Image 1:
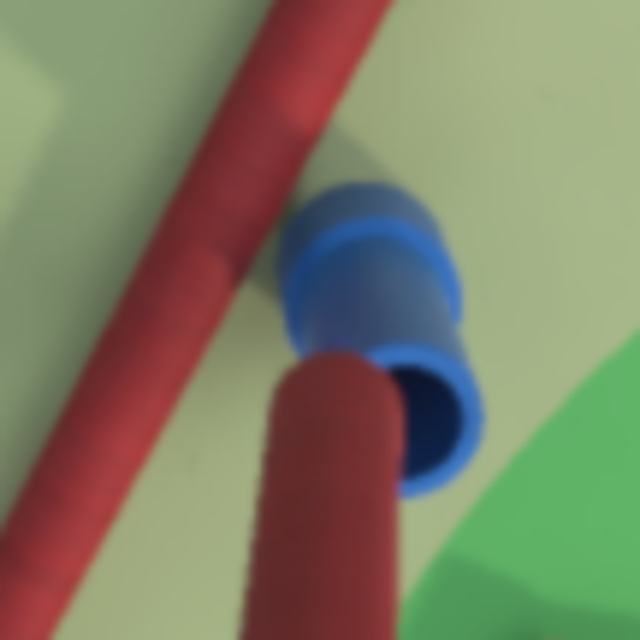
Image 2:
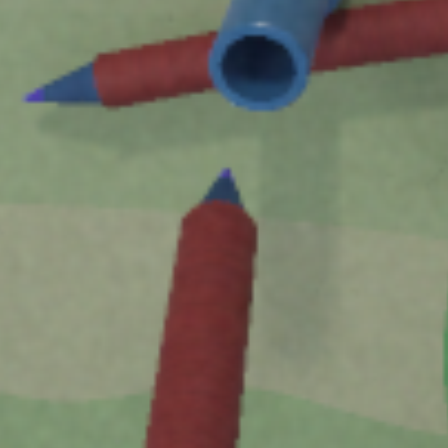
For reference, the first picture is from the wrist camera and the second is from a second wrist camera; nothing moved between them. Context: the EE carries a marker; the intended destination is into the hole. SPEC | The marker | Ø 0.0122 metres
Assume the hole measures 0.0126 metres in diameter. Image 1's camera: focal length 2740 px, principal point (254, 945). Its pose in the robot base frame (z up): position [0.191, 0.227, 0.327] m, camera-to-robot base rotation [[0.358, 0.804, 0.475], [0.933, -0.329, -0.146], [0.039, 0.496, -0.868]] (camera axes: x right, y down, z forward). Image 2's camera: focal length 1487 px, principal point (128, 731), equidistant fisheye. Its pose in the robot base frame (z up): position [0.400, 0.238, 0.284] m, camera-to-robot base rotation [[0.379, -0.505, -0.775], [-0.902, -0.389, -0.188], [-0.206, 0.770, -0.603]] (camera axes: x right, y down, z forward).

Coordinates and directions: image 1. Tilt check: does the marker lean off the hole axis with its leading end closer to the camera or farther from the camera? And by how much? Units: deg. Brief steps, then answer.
Leading end at (340, 347)
50 mm back along its center line: (324, 555)
If it were straight, that would be at (380, 534)
The difference has a component of 7.6 px farther from the camera
At about 11.53 px/mm, that's 7.6 / 11.53 = 0.7 mm
Its rear end leans asin(0.7 / 50) = 1° that way, so its leading end points closer to the camera
Final answer: 1° closer
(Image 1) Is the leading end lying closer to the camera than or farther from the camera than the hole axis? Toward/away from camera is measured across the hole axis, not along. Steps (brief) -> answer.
Image 1: leading end at (340, 347), hole at (403, 423)
Image 2: leading end at (226, 171), hole at (258, 69)
Let g be the gap along the axis, d the offset away from image 1's camera, and s the offset to the right in image 1
s ≈ -4.3 mm
In image 1 it looks -8.6 mm out along the axis: 0.33 g + 0.94 d + 0.02 s = -8.6
In image 2 it looks 17.9 mm out along the axis: 0.45 g - 0.85 d - 0.25 s = 17.9
Solving: g = 12.2 mm, d = -13.3 mm
Final answer: Closer
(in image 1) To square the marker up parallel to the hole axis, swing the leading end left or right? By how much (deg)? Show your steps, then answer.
Leading end at (340, 347)
50 mm back along its center line: (324, 555)
If it were straight, that would be at (380, 534)
The difference has a component of 60.1 px left
At about 12.43 px/mm, that's 60.1 / 12.43 = 4.8 mm
Its rear end leans asin(4.8 / 50) = 6° that way, so its leading end points right
Final answer: 6° left
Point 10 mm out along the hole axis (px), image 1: (412, 455)
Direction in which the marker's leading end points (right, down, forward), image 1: [0.05, -0.53, 0.85]
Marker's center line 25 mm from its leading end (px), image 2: (215, 257)
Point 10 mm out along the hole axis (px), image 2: (249, 95)
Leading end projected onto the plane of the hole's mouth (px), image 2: (237, 137)
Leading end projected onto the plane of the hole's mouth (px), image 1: (332, 310)
